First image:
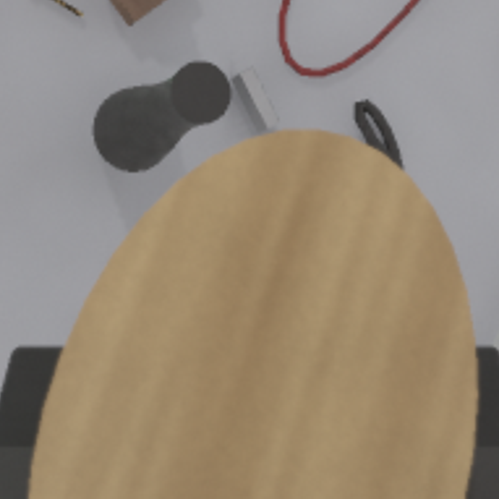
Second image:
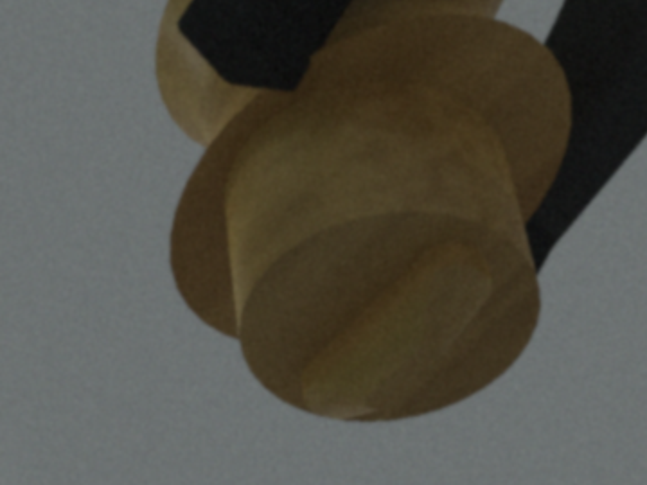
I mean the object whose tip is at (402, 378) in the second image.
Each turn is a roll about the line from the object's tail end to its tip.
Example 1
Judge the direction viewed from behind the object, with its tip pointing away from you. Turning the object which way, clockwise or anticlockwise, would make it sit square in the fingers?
Anticlockwise
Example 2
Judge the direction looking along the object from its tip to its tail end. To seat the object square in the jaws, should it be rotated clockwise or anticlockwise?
Clockwise
